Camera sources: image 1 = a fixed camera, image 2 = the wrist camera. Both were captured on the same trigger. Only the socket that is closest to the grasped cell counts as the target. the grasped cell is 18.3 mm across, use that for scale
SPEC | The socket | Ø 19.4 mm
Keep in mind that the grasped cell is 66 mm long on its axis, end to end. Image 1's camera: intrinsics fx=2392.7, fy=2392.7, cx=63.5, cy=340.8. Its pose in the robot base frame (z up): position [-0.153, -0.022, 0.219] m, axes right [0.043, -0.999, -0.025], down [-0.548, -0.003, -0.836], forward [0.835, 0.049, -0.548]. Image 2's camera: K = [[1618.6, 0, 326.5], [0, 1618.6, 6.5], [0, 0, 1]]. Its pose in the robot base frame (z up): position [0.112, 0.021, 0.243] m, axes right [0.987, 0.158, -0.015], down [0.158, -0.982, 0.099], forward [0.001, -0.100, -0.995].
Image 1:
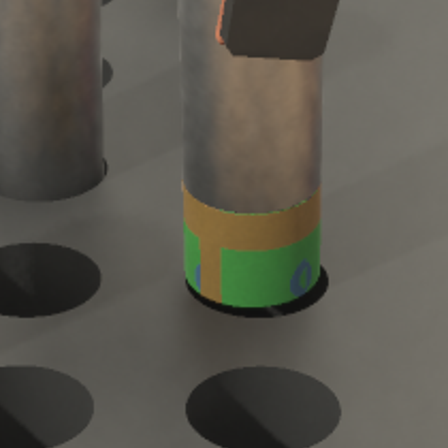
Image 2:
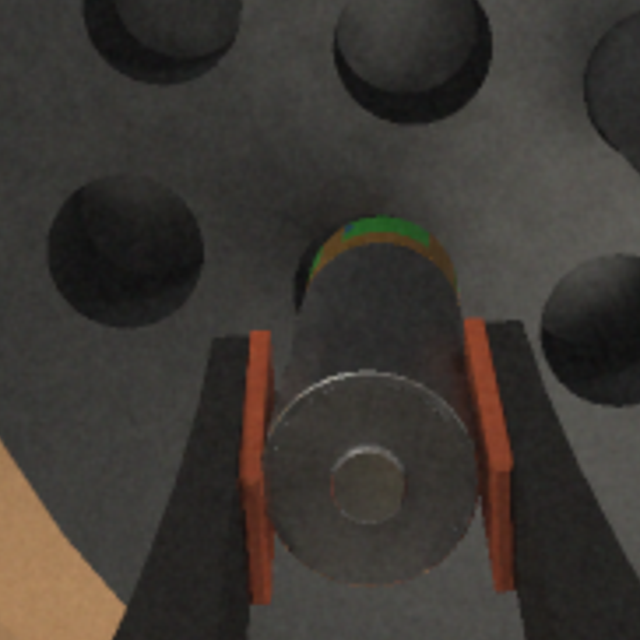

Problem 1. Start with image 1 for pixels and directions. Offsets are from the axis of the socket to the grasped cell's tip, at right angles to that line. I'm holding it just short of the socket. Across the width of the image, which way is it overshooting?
To the left.
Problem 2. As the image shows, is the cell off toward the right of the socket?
No
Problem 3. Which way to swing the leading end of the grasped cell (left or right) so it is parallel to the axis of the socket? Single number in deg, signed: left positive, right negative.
1
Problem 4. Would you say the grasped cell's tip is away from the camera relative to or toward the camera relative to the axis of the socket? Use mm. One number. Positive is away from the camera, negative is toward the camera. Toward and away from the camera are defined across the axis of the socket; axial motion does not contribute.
1.3
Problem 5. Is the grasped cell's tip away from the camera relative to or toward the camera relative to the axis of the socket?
away
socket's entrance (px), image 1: [256, 279]
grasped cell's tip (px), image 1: [252, 271]
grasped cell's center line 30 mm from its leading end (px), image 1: [251, 77]
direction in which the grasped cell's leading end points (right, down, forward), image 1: [0.05, 0.81, 0.58]
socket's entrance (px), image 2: [372, 291]
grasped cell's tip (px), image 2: [383, 289]
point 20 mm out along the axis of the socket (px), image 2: [374, 340]
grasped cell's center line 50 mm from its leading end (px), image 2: [373, 422]
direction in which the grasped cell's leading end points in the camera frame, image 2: [0.05, -0.07, 1.00]
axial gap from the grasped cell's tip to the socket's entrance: 0.5 mm
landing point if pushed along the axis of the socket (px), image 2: [383, 288]
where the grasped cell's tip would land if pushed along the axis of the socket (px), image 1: [252, 274]
